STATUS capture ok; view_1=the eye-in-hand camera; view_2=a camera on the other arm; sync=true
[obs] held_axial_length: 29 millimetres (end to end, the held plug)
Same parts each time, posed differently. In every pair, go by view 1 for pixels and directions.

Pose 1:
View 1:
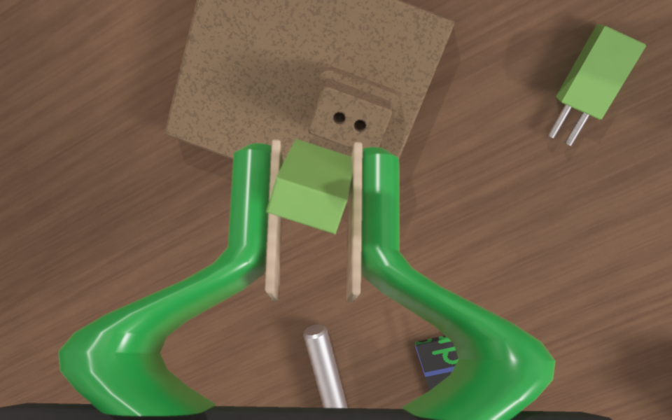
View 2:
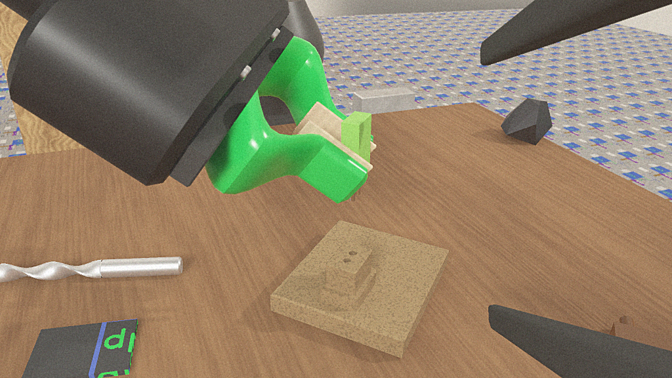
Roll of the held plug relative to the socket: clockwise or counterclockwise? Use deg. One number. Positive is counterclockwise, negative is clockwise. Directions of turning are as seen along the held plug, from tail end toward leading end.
2
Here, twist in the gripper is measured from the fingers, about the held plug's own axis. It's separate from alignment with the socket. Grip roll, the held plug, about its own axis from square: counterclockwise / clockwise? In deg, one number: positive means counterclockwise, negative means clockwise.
-15
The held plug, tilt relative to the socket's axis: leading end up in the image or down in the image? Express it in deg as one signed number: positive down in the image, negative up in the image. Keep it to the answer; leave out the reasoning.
-2
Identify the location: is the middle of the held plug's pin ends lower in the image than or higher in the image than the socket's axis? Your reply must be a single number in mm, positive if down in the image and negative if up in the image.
-0.5
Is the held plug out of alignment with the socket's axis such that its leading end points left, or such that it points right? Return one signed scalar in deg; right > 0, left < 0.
0
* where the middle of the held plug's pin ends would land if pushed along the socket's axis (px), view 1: [336, 119]
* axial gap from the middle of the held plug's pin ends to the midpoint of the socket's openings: 23.1 mm

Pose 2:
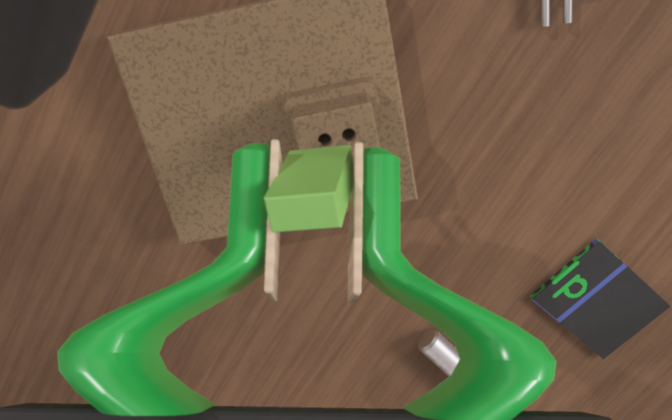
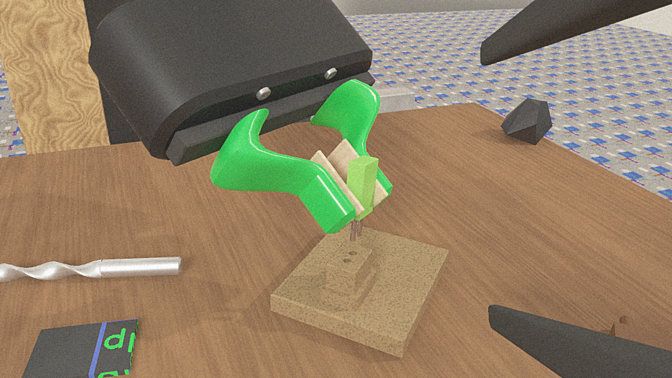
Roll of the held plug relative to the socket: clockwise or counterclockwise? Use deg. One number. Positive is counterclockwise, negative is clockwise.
-3
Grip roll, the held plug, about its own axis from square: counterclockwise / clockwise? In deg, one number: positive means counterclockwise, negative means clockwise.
11
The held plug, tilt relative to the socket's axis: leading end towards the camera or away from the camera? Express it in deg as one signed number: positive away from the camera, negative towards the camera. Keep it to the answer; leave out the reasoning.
-3
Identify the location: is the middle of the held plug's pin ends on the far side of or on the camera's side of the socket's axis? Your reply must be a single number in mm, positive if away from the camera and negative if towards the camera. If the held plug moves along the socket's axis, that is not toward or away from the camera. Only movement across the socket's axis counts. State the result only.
-1.2
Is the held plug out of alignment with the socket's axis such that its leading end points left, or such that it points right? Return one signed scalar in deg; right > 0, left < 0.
9
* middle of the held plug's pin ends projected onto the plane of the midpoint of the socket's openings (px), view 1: [329, 133]
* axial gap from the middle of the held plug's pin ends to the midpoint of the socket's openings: 7.7 mm

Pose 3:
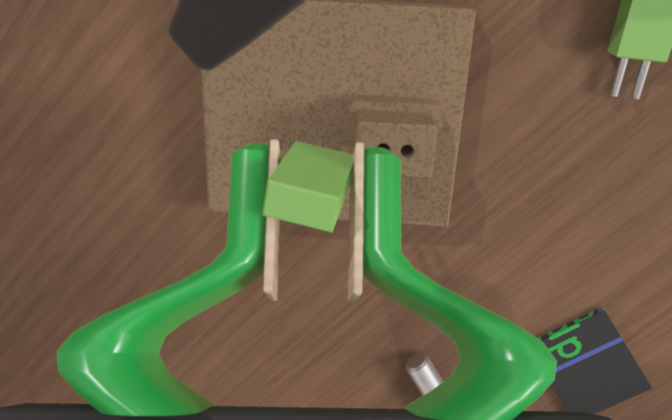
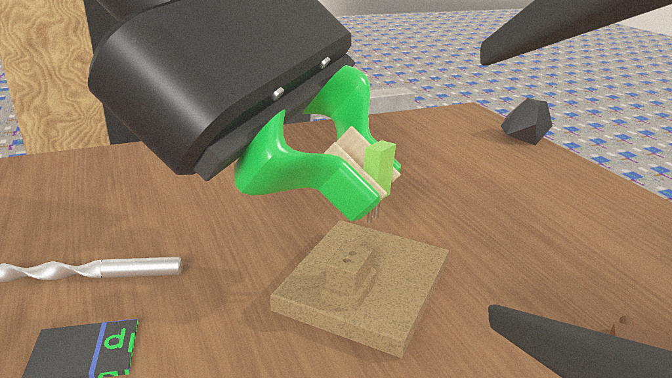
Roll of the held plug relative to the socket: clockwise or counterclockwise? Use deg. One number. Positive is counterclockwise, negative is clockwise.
-9
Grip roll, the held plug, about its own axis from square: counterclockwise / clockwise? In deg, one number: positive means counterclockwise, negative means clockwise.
-9
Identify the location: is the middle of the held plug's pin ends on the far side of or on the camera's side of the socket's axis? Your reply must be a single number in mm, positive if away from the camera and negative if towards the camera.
-3.3
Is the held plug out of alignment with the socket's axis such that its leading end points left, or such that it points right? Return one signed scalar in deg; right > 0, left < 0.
6
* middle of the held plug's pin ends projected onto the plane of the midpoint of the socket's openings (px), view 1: [334, 133]
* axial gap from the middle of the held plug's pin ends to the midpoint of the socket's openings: 9.5 mm

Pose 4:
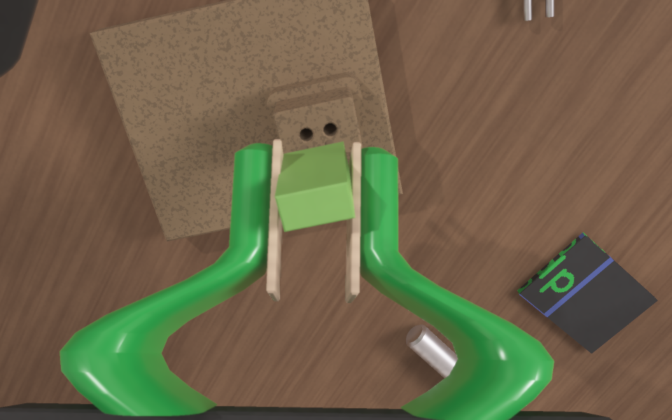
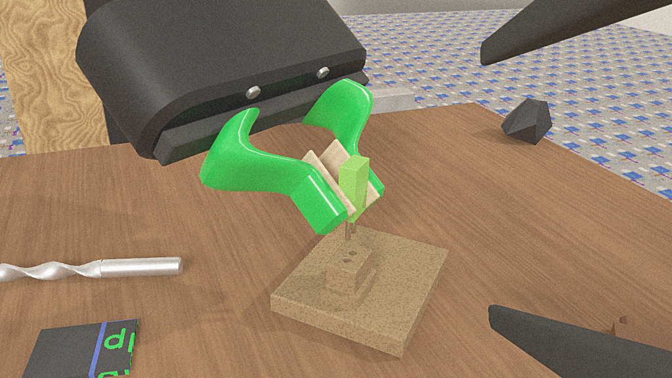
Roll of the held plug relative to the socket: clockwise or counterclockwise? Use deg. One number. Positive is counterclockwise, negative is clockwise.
0
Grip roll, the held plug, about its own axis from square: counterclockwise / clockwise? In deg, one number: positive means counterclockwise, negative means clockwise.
14
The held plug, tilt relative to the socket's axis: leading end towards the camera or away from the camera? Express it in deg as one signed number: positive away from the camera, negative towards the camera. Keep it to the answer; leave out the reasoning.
0
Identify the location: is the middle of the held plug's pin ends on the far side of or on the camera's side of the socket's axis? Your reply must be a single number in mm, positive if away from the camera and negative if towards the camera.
0.3
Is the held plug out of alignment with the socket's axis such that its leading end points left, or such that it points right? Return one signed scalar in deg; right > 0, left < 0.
0
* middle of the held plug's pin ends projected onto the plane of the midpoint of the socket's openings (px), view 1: [317, 133]
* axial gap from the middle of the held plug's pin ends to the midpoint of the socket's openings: 8.6 mm
